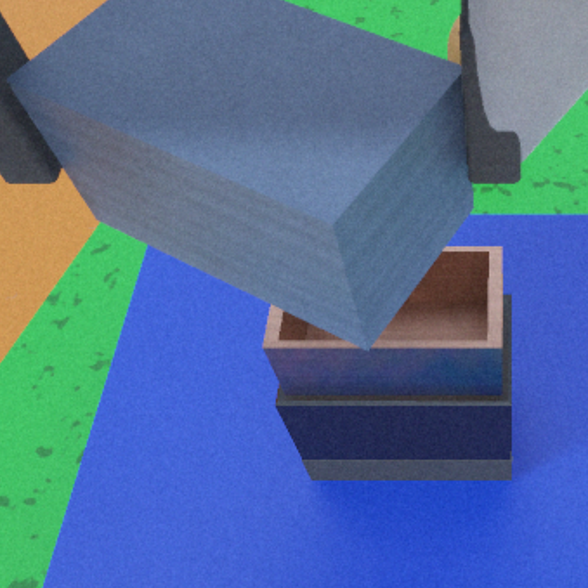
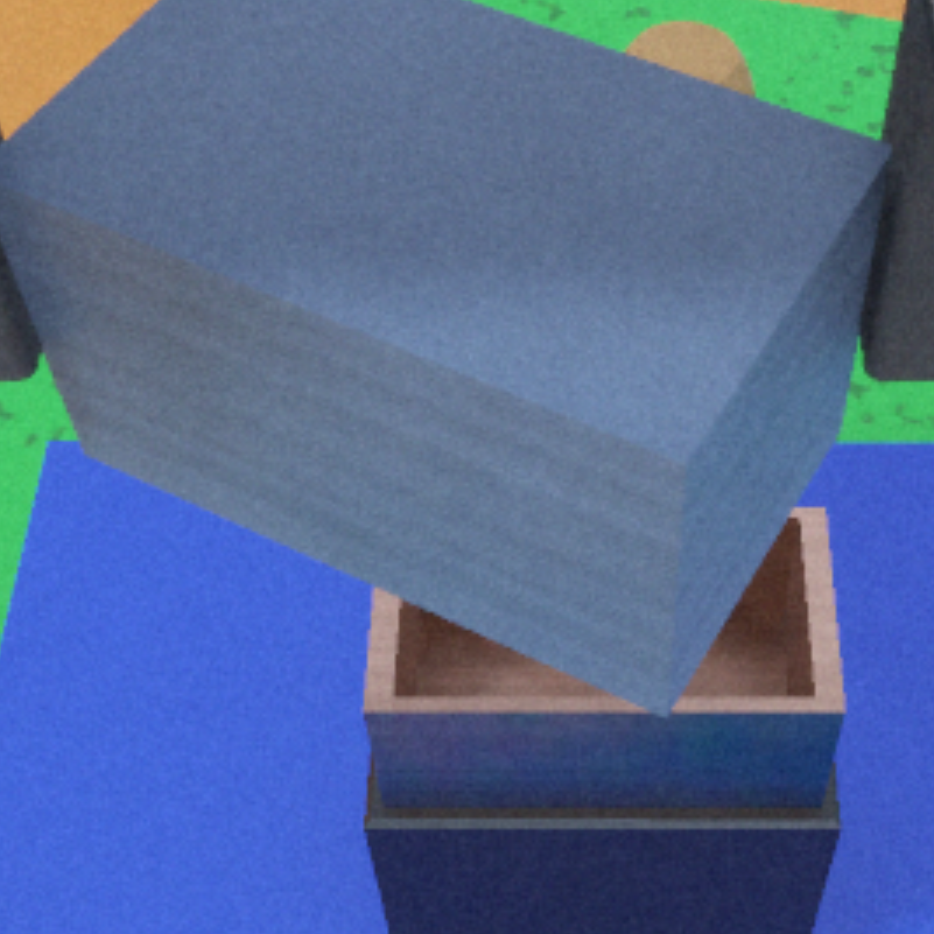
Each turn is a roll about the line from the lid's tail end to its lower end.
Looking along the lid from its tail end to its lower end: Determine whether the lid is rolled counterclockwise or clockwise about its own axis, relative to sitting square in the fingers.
clockwise
